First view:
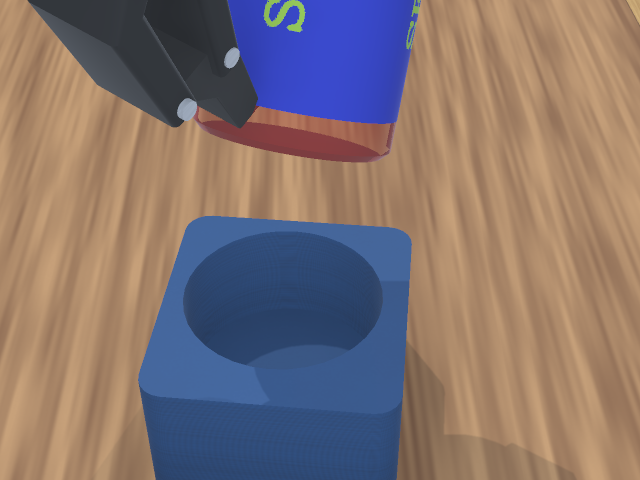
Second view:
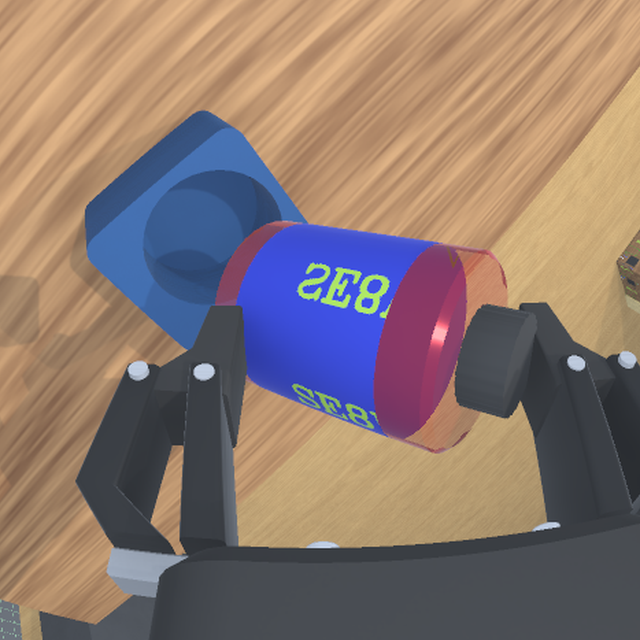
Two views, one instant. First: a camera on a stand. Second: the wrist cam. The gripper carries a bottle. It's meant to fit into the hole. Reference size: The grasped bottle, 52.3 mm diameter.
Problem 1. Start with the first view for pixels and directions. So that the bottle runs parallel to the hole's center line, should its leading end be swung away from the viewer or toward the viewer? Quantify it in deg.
away, 26°
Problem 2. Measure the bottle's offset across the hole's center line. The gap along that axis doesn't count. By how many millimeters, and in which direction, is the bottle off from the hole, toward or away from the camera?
3 mm away from the camera
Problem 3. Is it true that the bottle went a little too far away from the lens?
Yes
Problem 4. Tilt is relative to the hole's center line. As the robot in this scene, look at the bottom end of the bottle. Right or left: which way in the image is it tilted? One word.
left
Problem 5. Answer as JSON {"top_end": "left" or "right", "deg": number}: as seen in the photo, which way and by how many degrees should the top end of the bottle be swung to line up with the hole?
{"top_end": "left", "deg": 12}
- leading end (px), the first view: (291, 140)
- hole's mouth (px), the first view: (283, 295)
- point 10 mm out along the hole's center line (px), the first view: (282, 269)
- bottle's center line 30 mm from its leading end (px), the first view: (311, 25)
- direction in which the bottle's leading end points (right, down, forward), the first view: [-0.18, 0.96, 0.23]
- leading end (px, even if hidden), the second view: (272, 302)
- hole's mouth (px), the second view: (215, 240)
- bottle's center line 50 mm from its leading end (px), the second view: (412, 339)
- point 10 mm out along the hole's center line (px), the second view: (221, 250)
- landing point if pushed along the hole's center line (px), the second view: (226, 239)
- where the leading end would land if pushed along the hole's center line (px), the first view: (294, 287)
